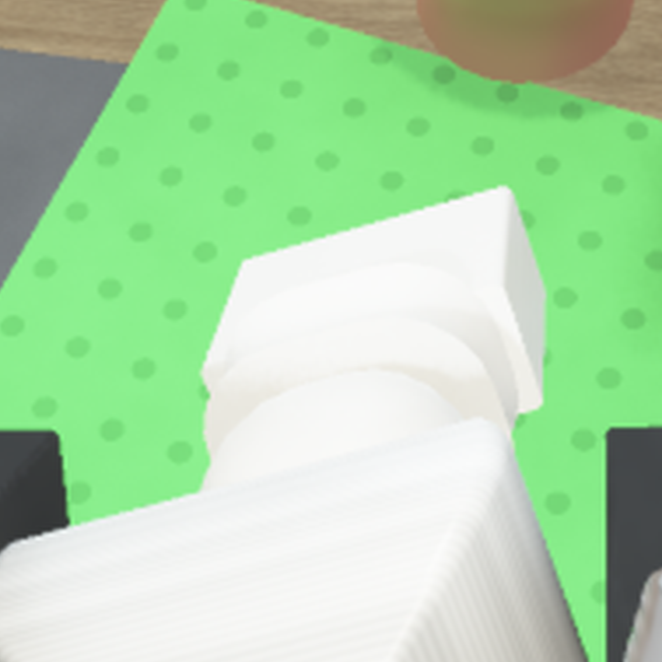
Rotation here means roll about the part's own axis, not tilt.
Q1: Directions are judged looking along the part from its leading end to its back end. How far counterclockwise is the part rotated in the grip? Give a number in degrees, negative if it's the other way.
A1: -16.0
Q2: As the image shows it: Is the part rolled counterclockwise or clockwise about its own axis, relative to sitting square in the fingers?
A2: Counterclockwise
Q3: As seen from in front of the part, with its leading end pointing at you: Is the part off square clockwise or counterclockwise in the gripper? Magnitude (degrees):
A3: Clockwise, 16.0°
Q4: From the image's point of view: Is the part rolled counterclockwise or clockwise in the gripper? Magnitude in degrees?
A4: Counterclockwise, 16.0°
